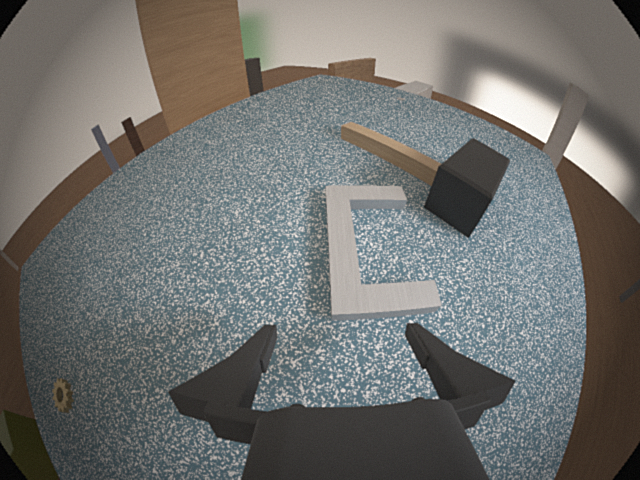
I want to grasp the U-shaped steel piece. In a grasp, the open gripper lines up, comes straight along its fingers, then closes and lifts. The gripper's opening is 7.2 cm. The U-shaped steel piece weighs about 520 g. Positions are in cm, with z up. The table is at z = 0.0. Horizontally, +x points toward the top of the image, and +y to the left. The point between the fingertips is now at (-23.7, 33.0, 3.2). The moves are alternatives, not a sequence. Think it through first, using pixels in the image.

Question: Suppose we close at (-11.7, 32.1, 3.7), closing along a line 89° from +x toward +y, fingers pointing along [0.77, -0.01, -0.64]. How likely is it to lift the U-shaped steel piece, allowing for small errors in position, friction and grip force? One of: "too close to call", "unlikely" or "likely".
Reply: Open fingertips: (301, 184) and (386, 185)
Their height above the table: 3.7 cm
Way in: clear.
Between the pads: nothing. They close 2.7 cm to the side of it.
Answer: unlikely

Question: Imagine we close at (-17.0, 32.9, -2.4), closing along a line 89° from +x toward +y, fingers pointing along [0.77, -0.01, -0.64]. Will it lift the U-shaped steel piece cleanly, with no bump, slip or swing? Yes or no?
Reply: Open fingertips: (295, 276) and (375, 276)
Their height above the table: -2.4 cm
Way in: a finger hits the U-shaped steel piece at (393, 310).
Answer: No

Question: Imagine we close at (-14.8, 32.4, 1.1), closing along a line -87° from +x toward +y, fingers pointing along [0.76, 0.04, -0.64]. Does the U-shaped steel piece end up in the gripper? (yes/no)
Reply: Open fingertips: (298, 235) and (384, 231)
Their height above the table: 1.1 cm
Way in: clear.
The fingers overlap it by 0.8 cm from their tips.
Width at the pads: 2.1 cm
Once gripped, the pads press on it head-on.
Weight: about 520 g
Center of mass: (363, 240)
The pads can hold that.
Answer: yes

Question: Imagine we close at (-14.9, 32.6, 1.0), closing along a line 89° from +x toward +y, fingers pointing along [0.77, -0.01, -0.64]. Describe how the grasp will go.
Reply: Open fingertips: (296, 234) and (382, 234)
Their height above the table: 1.0 cm
Way in: clear.
The fingers overlap it by 0.9 cm from their tips.
Width at the pads: 2.1 cm
Once gripped, the pads press on it head-on.
Weight: about 520 g
Center of mass: (363, 240)
The pads can hold that.
Answer: It's held firmly, and lifts cleanly.

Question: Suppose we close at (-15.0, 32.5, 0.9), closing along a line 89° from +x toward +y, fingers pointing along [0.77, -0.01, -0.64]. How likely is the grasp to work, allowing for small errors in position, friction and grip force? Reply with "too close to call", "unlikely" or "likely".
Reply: Open fingertips: (297, 236) and (383, 236)
Their height above the table: 0.9 cm
Way in: clear.
The fingers overlap it by 1.1 cm from their tips.
Width at the pads: 2.1 cm
Once gripped, the pads press on it head-on.
Weight: about 520 g
Center of mass: (363, 240)
The pads can hold that.
Answer: likely

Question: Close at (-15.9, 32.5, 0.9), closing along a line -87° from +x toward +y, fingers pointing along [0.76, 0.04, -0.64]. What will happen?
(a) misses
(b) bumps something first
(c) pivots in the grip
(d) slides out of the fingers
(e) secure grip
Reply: Open fingertips: (297, 246) and (384, 242)
Their height above the table: 0.9 cm
Way in: clear.
The fingers overlap it by 1.0 cm from their tips.
Width at the pads: 2.1 cm
Once gripped, the pads press on it head-on.
Weight: about 520 g
Center of mass: (363, 240)
The pads can hold that.
Answer: e
